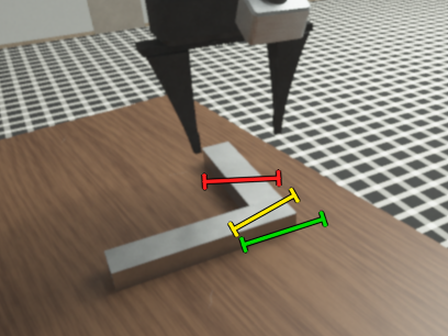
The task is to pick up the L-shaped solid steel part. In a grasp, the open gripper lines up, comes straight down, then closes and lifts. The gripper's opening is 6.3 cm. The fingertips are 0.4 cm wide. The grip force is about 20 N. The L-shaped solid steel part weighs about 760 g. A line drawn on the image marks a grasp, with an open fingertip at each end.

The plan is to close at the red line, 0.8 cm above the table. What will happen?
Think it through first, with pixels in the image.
Open fingertips: [204, 181] and [278, 178]
Way in: clear.
The fingers overlap it by 0.8 cm from their tips.
Width at the pads: 2.9 cm
Once gripped, the pads press on it about 25° from head-on.
Weight: about 760 g
Center of mass: [222, 208], 4.6 cm horizontally from the middle of where it's gripped
That's more twist than the pads can resist.
Answer: It swings in the fingers, since they grip too far from its center of mass.
